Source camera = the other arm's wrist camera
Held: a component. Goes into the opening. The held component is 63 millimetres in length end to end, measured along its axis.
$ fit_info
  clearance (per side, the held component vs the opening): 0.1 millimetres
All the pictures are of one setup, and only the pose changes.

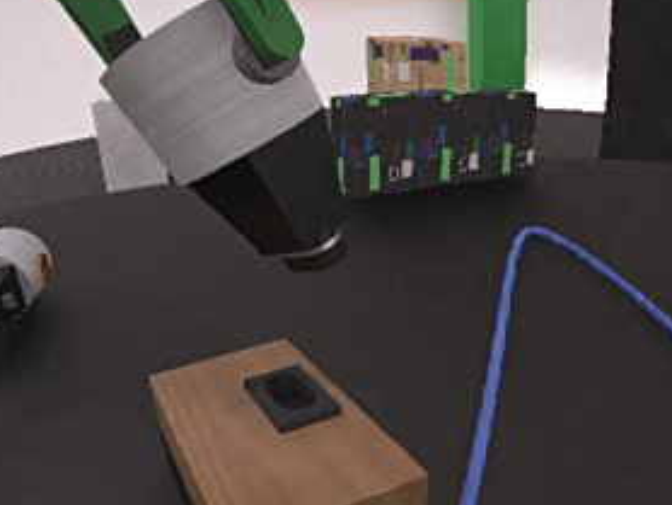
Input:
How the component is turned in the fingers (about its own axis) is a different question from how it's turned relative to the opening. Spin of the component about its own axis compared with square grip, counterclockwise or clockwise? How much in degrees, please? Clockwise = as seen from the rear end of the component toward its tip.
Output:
0°

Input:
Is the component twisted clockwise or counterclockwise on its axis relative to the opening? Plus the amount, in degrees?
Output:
Counterclockwise, 17°

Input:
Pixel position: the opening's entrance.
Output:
(289, 391)

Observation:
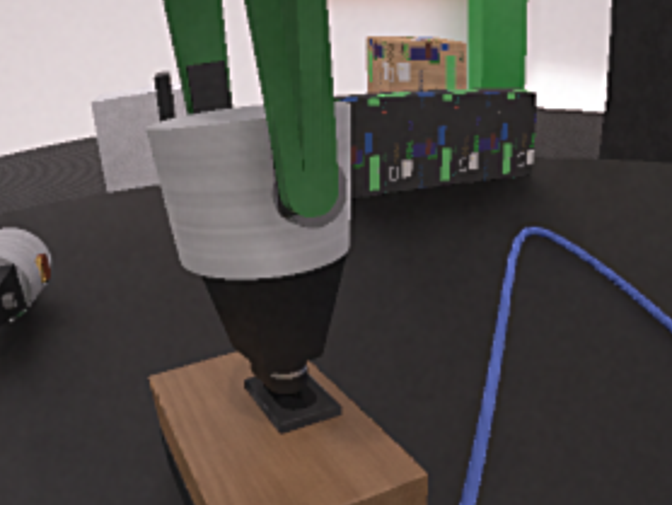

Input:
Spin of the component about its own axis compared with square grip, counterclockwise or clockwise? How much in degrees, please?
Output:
Counterclockwise, 7°

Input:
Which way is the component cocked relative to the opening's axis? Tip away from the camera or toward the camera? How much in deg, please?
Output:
Away, 1°

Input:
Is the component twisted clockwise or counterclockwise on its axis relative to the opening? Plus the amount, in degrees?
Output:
Counterclockwise, 7°

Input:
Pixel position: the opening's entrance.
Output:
(289, 391)

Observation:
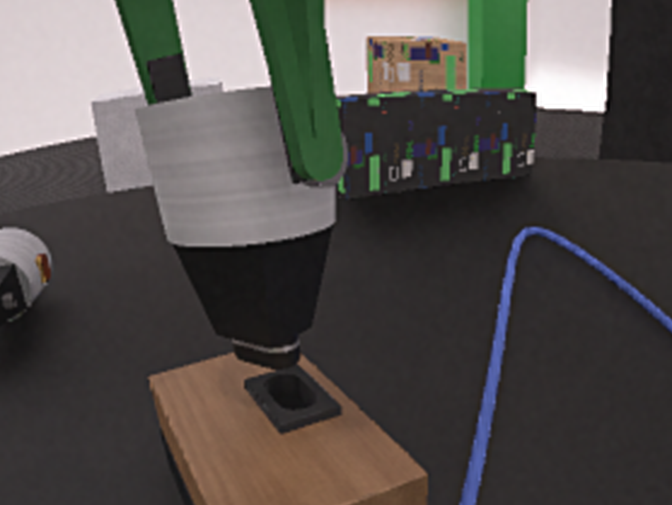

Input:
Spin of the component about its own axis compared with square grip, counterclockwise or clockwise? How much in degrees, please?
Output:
Counterclockwise, 13°

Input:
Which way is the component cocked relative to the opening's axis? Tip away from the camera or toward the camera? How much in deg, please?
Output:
Toward, 3°

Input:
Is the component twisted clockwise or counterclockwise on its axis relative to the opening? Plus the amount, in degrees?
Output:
Counterclockwise, 26°

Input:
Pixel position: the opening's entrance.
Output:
(289, 391)

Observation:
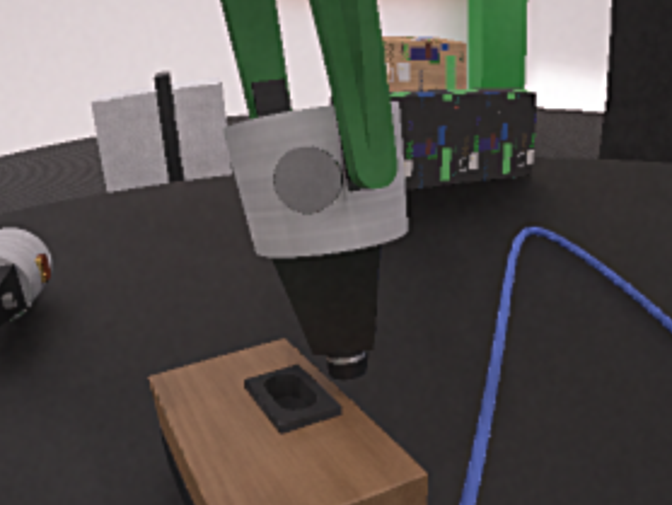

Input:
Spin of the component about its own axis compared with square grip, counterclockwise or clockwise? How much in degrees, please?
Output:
Clockwise, 32°

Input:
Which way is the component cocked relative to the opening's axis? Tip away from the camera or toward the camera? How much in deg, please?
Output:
Toward, 7°

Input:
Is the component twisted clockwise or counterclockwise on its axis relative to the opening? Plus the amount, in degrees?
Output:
Clockwise, 32°

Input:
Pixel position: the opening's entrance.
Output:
(289, 391)

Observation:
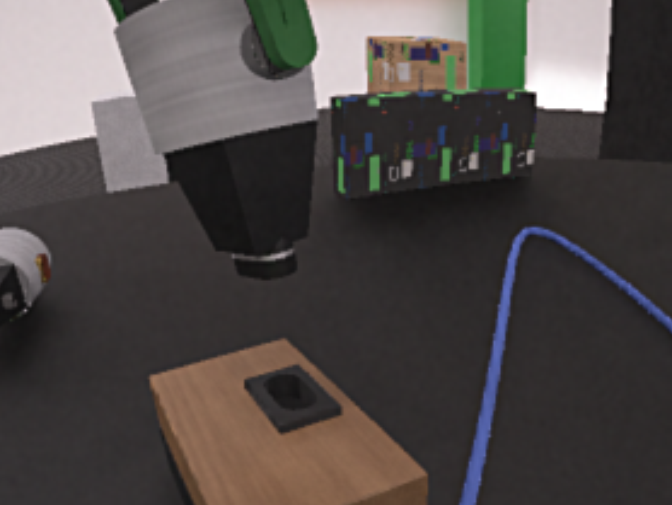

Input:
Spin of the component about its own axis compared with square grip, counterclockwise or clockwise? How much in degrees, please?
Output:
Clockwise, 1°

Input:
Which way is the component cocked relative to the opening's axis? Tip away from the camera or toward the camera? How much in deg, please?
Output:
Toward, 5°

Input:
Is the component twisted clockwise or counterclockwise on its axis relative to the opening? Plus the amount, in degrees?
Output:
Counterclockwise, 14°

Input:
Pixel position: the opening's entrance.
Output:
(289, 391)
